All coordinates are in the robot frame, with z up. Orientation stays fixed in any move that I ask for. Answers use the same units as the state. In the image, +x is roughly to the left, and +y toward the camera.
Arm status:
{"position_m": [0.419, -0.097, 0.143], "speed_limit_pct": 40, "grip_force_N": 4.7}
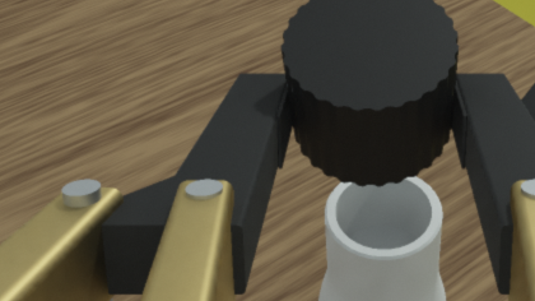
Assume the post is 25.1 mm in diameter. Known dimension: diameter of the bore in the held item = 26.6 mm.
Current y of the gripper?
-0.097
